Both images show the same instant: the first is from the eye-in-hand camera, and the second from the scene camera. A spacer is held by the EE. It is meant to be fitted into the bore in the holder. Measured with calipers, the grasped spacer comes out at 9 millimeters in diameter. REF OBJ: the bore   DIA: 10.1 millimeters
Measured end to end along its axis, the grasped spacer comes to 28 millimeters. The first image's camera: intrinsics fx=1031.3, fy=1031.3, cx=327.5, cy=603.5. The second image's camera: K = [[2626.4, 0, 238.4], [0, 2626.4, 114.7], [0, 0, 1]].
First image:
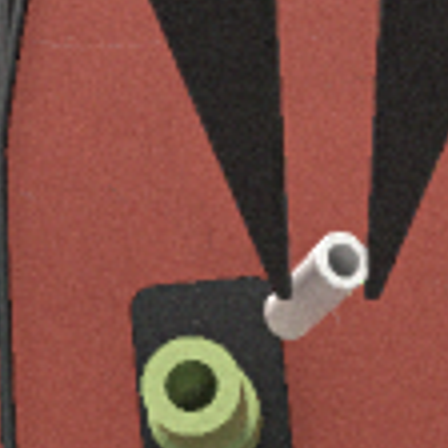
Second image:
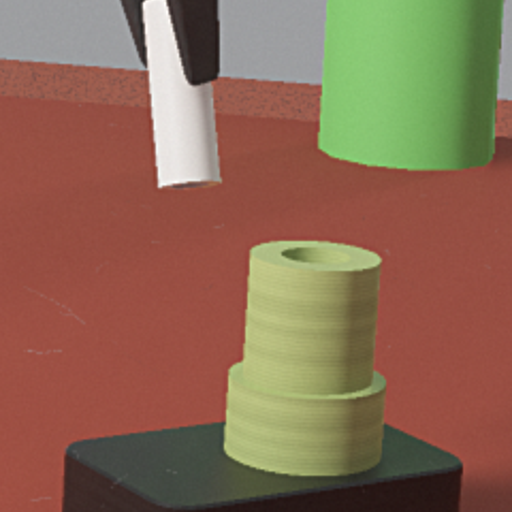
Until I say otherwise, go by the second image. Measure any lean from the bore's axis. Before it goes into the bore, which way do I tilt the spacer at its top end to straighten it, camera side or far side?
Camera side

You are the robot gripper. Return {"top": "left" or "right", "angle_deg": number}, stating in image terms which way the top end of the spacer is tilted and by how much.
{"top": "left", "angle_deg": 9.0}

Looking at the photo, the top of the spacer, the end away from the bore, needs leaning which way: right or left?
right

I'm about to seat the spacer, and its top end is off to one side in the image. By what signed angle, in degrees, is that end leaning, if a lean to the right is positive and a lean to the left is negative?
-9.0°

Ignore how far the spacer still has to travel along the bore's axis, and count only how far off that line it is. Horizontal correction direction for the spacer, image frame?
right

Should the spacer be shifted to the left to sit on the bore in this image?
No

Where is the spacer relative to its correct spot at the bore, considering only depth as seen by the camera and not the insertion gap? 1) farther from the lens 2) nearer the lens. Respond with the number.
1

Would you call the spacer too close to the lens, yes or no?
No
